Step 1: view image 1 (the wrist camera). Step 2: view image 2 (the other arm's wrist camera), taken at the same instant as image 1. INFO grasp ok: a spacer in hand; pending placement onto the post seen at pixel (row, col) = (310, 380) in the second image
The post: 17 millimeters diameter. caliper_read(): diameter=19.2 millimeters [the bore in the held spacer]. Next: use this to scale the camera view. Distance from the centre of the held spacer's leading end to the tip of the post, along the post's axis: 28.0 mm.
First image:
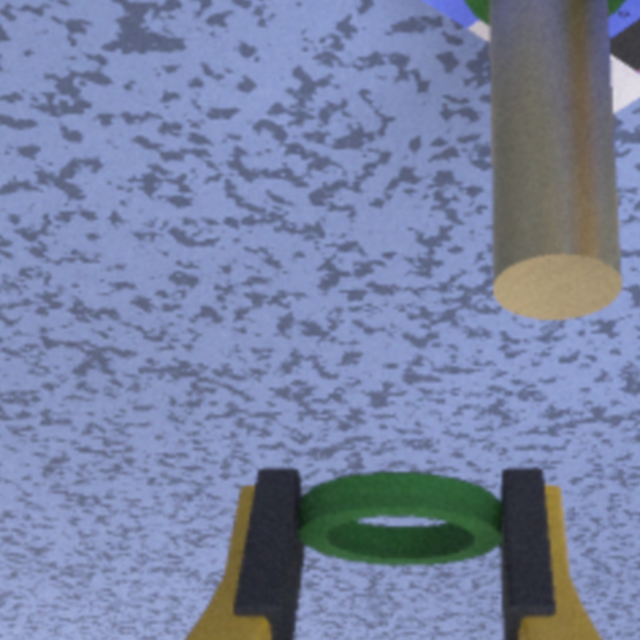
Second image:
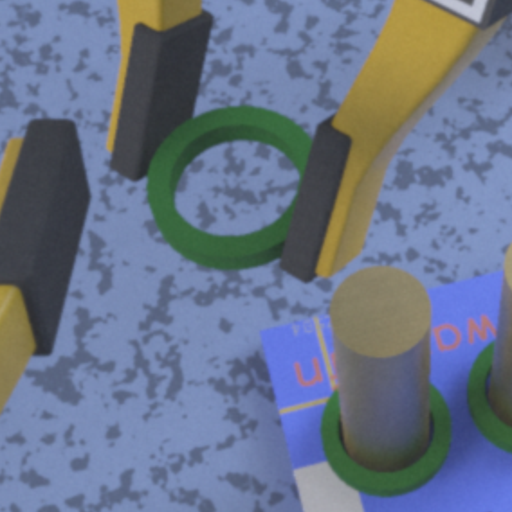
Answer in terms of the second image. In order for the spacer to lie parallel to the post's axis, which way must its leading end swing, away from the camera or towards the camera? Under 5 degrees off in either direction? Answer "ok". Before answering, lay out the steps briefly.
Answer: Leading end at [238, 194]
10 mm back along its center line: [229, 160]
If it were straight, that would be at [231, 158]
The difference has a component of 1.1 px towards the camera
At about 5.77 px/mm, that's 1.1 / 5.77 = 0.2 mm
Its tail end leans asin(0.2 / 10) = 1° that way, so its leading end points away from the camera
Answer: ok
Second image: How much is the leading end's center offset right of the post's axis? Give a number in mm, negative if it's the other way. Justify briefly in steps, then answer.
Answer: Leading end at [238, 194], post at [380, 310]
Gap along the axis ≈ 28.0 mm
Pushed straight on, it lands at [256, 280]
Its miss has a component of 118.7 px left
Scale that way ≈ 6.01 px/mm
Offset = 118.7 / 6.01 = 19.8 mm
Answer: -19.8
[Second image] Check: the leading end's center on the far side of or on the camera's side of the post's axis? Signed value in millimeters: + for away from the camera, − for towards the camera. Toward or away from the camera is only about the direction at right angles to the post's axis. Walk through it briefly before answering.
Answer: The second image: leading end at [238, 194], post at [380, 310]
The first image: leading end at [401, 504], post at [557, 288]
Let g be the gap along the axis, d the offset away from the second image's camera, and s the offset to the right in the second image
s ≈ -19.8 mm
In the second image it looks 18.5 mm out along the axis: 0.45 g + 0.89 d + 0.09 s = 18.5
In the first image it looks 26.6 mm out along the axis: 0.87 g - 0.4 d - 0.29 s = 26.6
Solving: g = 28.0 mm, d = 8.7 mm
Answer: 8.7
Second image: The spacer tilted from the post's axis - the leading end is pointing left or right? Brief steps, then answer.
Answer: Leading end at [238, 194]
10 mm back along its center line: [229, 160]
If it were straight, that would be at [231, 158]
The difference has a component of 2.0 px left
At about 6.97 px/mm, that's 2.0 / 6.97 = 0.3 mm
Its tail end leans asin(0.3 / 10) = 2° that way, so its leading end points right
Answer: Right
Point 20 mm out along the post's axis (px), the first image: [561, 427]
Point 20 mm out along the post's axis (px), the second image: [377, 252]
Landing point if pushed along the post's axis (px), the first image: [403, 313]
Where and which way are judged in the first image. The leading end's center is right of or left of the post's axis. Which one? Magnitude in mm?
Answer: 20.7 mm left
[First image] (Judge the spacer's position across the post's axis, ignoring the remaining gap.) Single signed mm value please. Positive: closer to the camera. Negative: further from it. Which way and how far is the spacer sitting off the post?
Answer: -6.1
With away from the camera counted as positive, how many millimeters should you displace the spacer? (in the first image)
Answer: -6.1 mm
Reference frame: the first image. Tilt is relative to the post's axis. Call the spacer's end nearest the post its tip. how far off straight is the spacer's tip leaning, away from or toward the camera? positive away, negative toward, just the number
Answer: -2°
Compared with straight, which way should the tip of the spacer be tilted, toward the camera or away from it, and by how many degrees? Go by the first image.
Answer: Away from the camera, 2°
